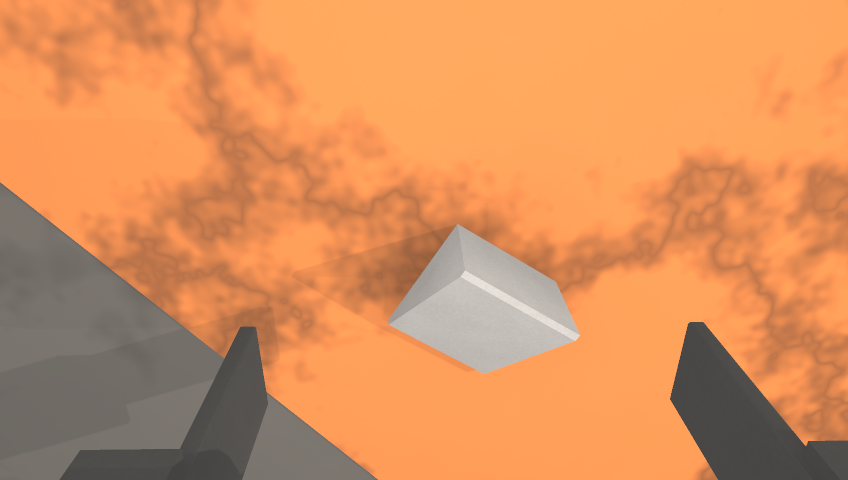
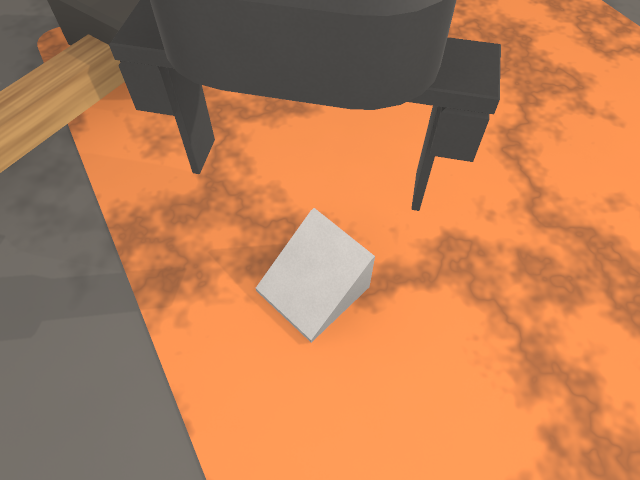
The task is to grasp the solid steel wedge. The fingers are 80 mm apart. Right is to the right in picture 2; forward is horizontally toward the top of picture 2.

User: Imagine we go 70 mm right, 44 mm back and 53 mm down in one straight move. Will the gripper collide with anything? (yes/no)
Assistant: yes
